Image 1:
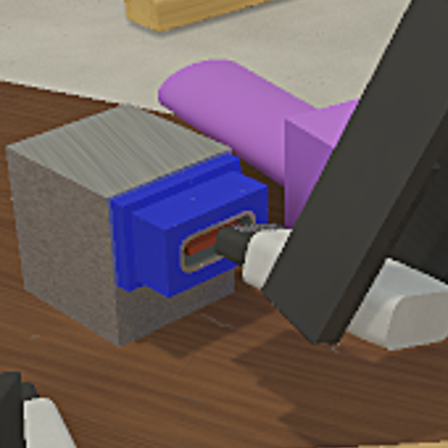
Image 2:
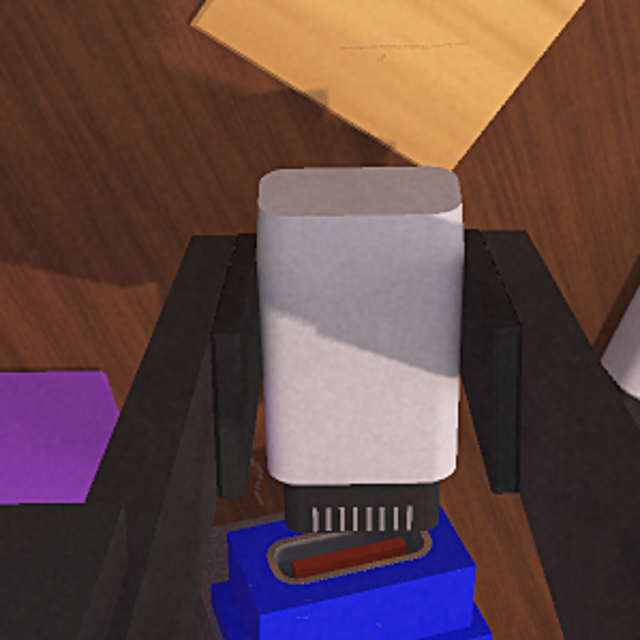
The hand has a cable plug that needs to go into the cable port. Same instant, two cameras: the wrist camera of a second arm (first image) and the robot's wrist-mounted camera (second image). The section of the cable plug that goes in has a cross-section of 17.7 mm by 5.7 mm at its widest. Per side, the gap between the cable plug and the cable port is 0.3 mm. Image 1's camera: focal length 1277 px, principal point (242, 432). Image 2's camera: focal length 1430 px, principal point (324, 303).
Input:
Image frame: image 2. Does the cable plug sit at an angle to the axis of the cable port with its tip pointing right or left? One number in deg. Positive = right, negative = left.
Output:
1
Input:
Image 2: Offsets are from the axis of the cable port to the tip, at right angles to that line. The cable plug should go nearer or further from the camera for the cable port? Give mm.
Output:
Further, 4 mm.
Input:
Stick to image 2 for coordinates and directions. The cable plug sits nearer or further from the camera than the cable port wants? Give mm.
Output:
Nearer, 4 mm.
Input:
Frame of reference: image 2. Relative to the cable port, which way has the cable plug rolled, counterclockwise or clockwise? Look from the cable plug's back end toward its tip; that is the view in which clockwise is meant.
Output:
clockwise
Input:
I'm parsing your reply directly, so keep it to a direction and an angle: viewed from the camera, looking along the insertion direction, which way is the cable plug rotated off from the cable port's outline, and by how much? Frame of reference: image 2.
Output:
clockwise 18°
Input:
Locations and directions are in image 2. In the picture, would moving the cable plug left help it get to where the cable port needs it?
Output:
Yes
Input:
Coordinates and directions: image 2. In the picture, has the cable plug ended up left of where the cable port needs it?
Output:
No
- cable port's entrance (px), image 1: (218, 241)
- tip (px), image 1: (247, 238)
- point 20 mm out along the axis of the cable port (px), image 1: (290, 277)
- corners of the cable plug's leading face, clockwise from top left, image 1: (217, 226), (280, 222), (274, 250), (211, 255)
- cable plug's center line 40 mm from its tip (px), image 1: (410, 313)
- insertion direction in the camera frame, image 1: [-0.68, -0.43, 0.59]
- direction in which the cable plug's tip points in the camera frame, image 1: [-0.70, -0.41, 0.58]
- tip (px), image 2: (361, 516)
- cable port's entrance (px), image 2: (349, 548)
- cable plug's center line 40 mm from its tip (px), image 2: (359, 216)
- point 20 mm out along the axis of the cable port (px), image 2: (352, 416)
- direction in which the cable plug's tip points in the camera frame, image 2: [0.02, 0.83, 0.55]
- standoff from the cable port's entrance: 8 mm
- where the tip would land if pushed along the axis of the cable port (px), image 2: (360, 569)
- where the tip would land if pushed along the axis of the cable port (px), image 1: (218, 224)
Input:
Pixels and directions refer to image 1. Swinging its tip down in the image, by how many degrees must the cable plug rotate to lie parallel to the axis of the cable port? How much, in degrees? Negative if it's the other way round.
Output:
-1
